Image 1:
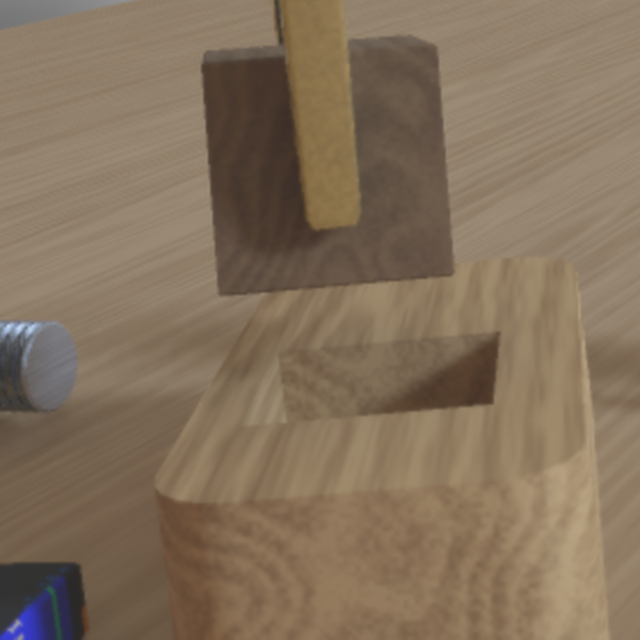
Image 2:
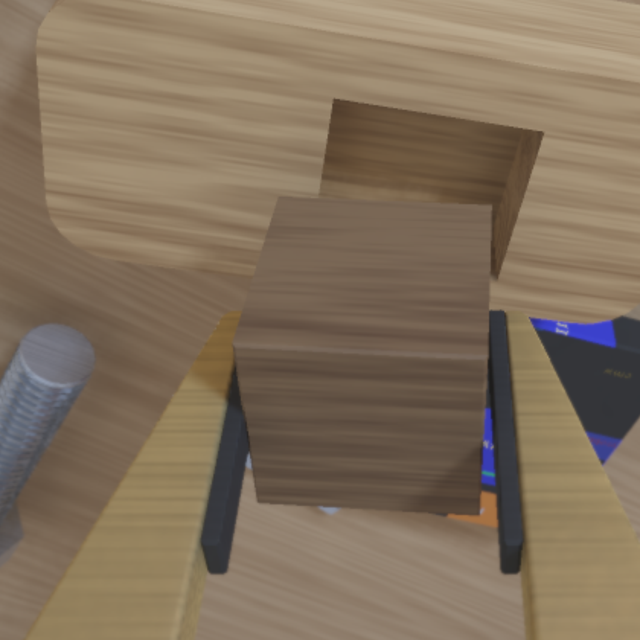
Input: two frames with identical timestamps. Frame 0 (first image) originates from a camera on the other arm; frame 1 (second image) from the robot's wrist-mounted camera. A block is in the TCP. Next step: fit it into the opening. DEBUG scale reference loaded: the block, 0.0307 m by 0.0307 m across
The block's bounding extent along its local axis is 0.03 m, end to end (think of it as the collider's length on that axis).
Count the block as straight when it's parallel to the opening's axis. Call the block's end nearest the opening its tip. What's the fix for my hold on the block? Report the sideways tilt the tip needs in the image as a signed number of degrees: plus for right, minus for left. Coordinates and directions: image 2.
-3°
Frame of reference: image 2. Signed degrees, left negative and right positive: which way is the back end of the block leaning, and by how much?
-3°
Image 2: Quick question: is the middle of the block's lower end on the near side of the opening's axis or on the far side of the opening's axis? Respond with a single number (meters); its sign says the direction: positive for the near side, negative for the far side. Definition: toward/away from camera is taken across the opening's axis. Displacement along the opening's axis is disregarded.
-0.0046
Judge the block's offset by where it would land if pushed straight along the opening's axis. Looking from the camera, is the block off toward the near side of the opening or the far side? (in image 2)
Far side
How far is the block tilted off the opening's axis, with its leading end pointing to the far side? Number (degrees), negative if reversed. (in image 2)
3
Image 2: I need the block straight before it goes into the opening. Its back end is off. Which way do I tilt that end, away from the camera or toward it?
Away from the camera.
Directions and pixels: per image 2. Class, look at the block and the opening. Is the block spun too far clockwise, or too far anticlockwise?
anticlockwise
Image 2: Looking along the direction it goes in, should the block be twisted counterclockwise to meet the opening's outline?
No.
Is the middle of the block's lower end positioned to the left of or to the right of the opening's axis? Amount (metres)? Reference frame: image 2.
Left, 0.0047 m
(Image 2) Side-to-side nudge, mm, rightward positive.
4.7 mm
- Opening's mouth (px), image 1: [377, 376]
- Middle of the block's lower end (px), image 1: [330, 266]
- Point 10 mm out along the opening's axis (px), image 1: [368, 304]
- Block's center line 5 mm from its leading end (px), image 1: [327, 230]
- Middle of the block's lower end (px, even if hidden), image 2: [387, 279]
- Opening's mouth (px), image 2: [421, 196]
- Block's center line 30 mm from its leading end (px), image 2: [363, 435]
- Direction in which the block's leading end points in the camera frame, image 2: [0.07, -0.58, 0.81]
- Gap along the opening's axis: 0.0146 m
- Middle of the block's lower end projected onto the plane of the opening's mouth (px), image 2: [391, 216]
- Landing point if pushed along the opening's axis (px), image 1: [343, 370]
